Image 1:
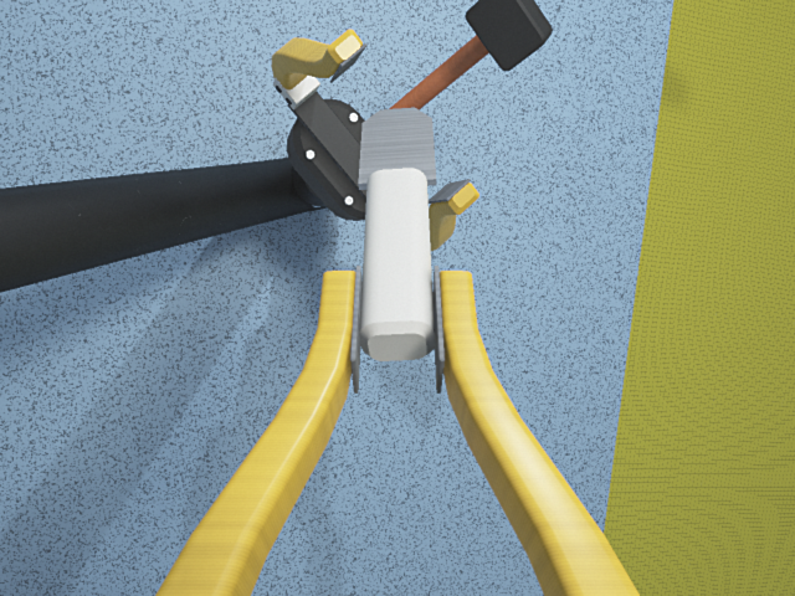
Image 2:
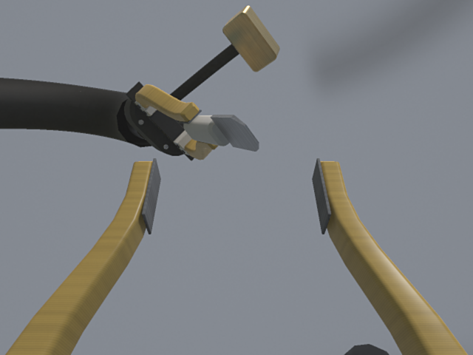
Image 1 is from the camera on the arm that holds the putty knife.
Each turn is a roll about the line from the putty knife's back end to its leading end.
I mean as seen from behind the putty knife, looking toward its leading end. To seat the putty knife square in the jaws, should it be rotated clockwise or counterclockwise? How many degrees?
Clockwise, 4°

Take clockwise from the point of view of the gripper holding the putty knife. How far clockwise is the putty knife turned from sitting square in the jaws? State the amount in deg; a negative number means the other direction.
-4
